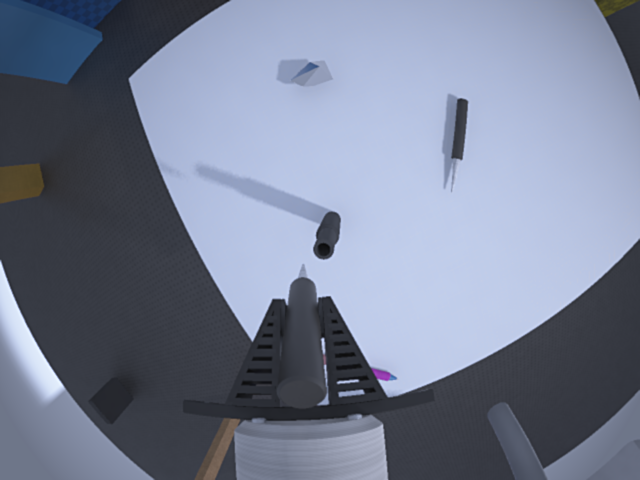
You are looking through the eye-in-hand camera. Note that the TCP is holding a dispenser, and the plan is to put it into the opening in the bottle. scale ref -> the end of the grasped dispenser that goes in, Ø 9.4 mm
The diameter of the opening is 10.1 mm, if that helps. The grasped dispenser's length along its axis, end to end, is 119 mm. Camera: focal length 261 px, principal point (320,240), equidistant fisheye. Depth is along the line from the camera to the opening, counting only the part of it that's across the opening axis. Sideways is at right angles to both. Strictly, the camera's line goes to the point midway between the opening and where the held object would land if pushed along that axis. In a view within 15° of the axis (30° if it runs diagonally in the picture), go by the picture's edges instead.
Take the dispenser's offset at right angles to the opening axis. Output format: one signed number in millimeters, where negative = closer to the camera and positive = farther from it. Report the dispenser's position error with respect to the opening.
13.9
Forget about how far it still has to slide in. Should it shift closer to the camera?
Yes
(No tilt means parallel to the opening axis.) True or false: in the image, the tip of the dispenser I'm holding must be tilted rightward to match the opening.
True
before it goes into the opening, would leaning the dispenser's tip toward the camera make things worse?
no
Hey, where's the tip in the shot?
(303,265)
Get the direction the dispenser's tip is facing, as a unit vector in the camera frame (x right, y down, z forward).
[-0.05, -0.23, 0.97]
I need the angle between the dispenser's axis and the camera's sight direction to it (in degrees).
19°
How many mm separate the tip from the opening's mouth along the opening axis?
Hard to tell at this size: roughly 3 to 22 mm. A closer look would settle it.
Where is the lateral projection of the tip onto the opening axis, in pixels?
(322,252)
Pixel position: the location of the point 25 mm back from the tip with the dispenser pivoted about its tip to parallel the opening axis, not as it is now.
(297,278)
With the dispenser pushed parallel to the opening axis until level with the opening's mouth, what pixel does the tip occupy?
(304,262)
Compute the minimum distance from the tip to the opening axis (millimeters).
16.7 mm
